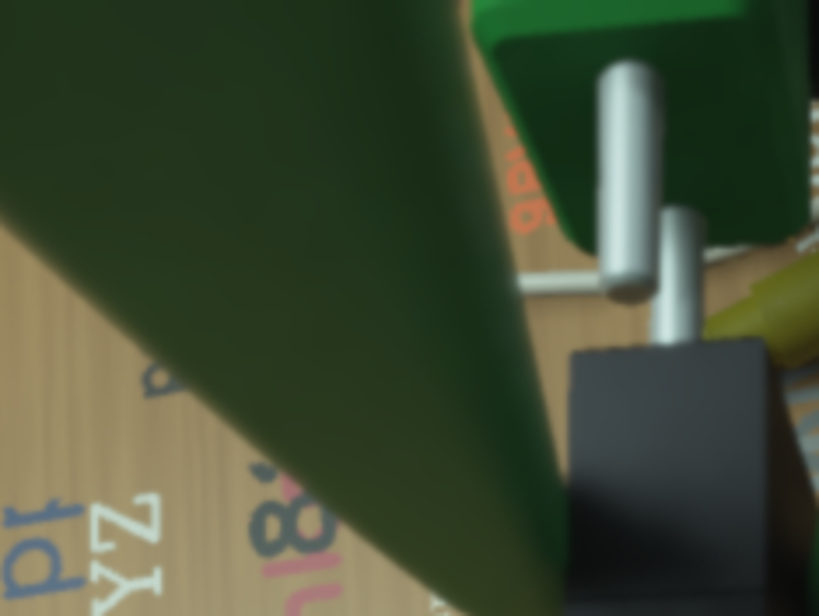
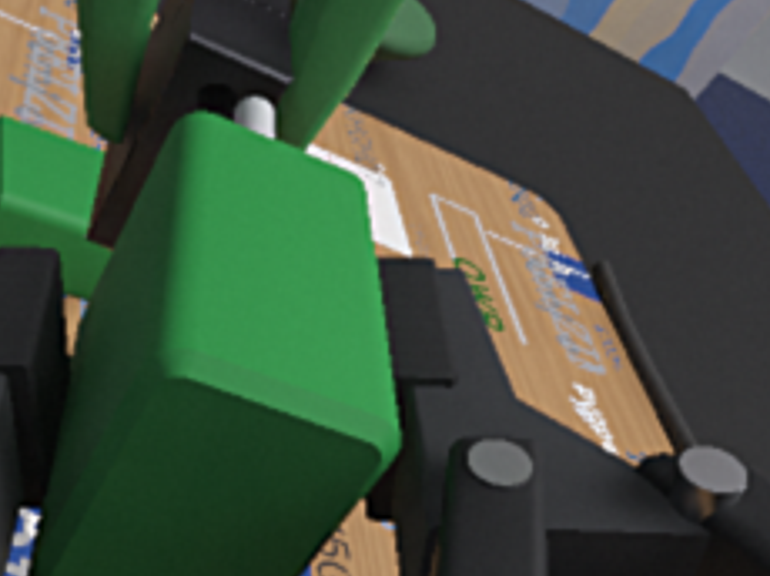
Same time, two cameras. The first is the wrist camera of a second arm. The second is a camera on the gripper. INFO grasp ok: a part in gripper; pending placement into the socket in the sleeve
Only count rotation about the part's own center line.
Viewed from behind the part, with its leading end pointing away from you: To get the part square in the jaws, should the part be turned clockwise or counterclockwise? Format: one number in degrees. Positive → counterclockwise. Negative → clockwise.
23.6

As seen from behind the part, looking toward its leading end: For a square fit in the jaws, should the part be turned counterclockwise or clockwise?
counterclockwise
